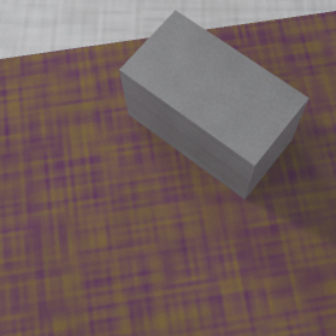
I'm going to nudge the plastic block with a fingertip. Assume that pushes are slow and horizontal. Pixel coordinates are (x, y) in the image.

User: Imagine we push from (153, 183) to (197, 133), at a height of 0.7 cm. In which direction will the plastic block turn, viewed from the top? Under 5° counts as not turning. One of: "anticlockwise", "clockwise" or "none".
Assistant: none
